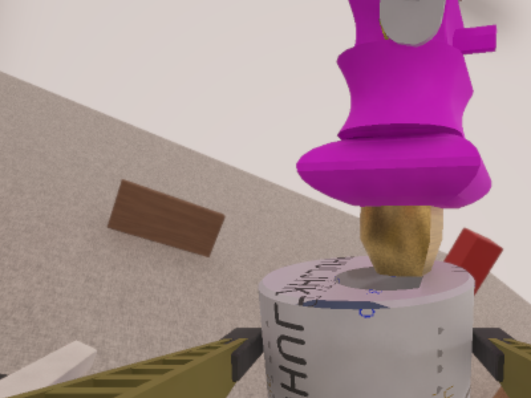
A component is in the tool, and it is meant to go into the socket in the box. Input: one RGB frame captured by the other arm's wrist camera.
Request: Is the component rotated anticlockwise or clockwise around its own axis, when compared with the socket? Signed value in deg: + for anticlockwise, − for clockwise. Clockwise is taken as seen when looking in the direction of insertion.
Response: -6

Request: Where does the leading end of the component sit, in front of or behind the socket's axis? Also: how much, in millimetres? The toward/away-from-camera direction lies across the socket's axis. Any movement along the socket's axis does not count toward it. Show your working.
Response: Tip at (408, 273), socket at (388, 276)
Gap along the axis ≈ 1.2 mm
Pushed straight in, it lands at (408, 277)
Its miss has a component of 0.5 px toward the viewer
Scale that way ≈ 0.76 px/mm
Offset = 0.5 / 0.76 = 0.7 mm
So: 0.7 mm in front

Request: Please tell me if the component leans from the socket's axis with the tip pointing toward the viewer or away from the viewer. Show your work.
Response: Tip at (408, 273)
50 mm back along its center line: (411, 90)
If it were straight, that would be at (408, 85)
The difference has a component of 3.7 px away from the viewer
At about 0.67 px/mm, that's 3.7 / 0.67 = 5.5 mm
Its tail end leans asin(5.5 / 50) = 6° that way, so its tip points toward the viewer
So: Toward

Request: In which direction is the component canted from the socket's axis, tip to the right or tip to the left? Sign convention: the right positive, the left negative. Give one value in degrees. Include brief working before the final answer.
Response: Tip at (408, 273)
50 mm back along its center line: (411, 90)
If it were straight, that would be at (408, 85)
The difference has a component of 4.1 px to the right
At about 3.77 px/mm, that's 4.1 / 3.77 = 1.1 mm
Its tail end leans asin(1.1 / 50) = 1° that way, so its tip points to the left
So: -1

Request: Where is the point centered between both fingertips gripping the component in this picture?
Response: (416, 68)

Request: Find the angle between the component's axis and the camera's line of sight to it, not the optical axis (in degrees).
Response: 84

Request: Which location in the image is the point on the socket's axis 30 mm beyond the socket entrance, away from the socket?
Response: (387, 170)
